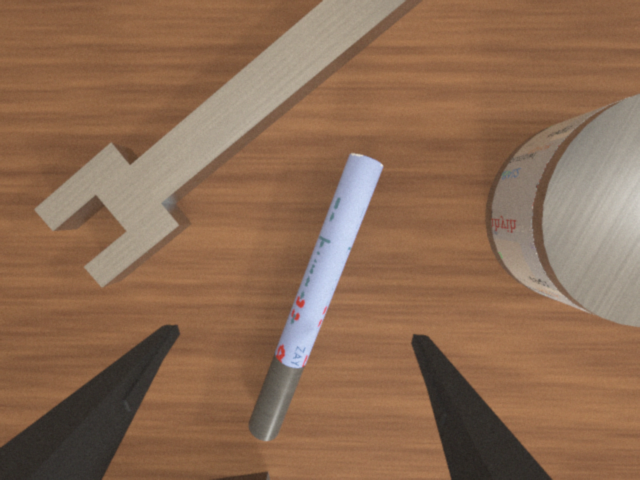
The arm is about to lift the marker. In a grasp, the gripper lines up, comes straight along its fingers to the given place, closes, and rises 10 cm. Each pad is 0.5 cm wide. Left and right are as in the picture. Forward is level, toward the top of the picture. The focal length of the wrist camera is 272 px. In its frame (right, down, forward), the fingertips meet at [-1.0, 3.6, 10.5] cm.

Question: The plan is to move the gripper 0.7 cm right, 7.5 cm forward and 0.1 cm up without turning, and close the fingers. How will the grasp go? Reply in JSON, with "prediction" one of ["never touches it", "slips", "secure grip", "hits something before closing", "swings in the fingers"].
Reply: {"prediction": "never touches it"}

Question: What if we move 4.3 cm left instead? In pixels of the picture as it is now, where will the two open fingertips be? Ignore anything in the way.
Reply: [70, 328] and [299, 337]

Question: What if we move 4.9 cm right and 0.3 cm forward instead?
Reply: [304, 323] and [541, 332]

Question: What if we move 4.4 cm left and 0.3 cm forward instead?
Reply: [68, 320] and [298, 329]
